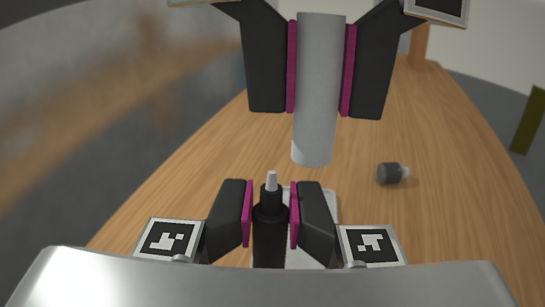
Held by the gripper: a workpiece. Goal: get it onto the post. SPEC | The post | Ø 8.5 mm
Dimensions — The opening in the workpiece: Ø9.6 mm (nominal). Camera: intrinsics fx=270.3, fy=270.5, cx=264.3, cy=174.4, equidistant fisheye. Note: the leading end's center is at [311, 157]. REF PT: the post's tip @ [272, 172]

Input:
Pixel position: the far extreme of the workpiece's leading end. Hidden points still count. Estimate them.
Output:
[310, 148]

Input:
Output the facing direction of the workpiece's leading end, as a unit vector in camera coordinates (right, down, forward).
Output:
[0.00, 0.84, 0.55]

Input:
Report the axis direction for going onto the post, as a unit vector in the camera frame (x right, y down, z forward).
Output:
[-0.01, 0.87, 0.49]

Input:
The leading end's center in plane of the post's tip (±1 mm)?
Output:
no

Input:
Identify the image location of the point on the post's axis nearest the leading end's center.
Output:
[272, 144]

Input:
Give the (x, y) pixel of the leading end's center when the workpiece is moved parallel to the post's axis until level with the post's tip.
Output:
[308, 186]

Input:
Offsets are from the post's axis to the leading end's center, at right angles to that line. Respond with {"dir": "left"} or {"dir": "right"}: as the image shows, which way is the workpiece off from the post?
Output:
{"dir": "right"}

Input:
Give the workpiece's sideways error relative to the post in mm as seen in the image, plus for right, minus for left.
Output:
+11.5 mm

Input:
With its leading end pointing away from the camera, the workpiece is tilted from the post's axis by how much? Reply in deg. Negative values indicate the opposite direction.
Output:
4

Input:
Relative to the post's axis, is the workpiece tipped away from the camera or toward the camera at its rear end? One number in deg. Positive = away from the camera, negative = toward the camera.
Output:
-4

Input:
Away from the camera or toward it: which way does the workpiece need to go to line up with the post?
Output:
away

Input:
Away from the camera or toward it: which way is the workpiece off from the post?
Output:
toward
